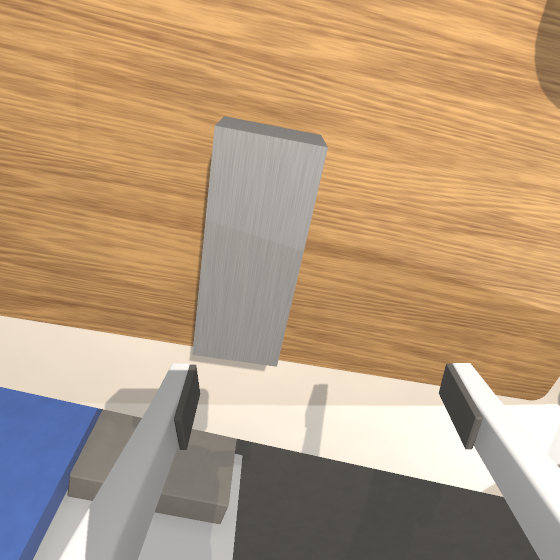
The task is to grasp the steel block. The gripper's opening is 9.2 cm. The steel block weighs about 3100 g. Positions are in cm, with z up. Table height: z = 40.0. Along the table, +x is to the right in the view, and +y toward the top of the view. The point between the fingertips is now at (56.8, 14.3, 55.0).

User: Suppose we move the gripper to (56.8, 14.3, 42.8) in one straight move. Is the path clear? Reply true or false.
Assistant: false

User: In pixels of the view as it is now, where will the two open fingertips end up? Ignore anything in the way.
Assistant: (232, 246) and (374, 246)

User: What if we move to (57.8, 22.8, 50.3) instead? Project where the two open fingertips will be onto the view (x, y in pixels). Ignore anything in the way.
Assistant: (224, 123) and (467, 122)
